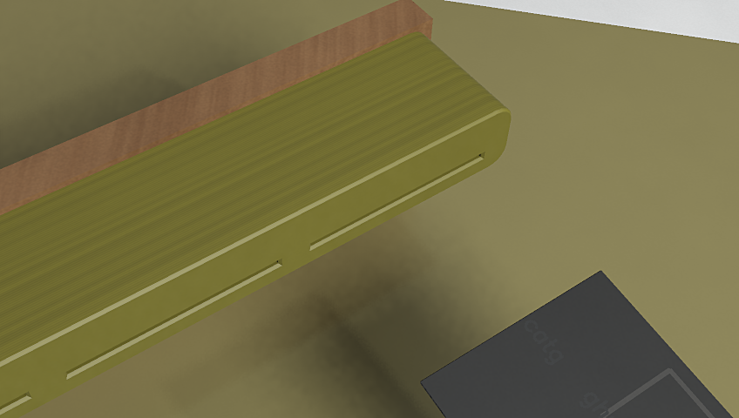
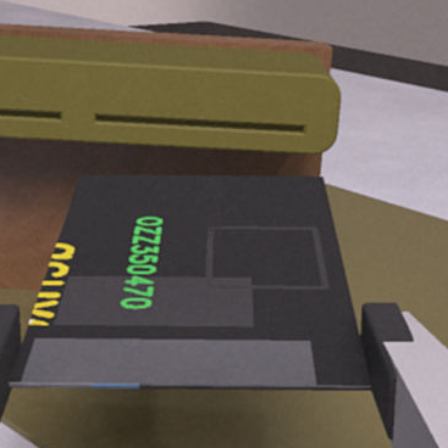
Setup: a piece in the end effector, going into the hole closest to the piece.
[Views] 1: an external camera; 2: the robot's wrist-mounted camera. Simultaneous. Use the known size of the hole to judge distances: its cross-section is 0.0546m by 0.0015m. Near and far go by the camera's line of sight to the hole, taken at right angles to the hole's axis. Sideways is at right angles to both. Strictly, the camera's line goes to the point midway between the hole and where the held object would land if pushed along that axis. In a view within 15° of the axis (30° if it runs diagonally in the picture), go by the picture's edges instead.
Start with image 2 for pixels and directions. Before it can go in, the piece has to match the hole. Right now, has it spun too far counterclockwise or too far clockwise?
counterclockwise
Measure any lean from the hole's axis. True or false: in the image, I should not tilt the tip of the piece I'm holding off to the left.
False
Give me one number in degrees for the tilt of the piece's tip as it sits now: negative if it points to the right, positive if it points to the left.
-2°
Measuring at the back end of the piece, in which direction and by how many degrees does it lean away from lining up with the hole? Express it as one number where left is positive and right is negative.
+2°
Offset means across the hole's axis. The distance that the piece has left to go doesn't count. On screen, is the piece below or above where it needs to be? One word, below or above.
below
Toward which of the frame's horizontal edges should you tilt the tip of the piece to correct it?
Toward the bottom edge
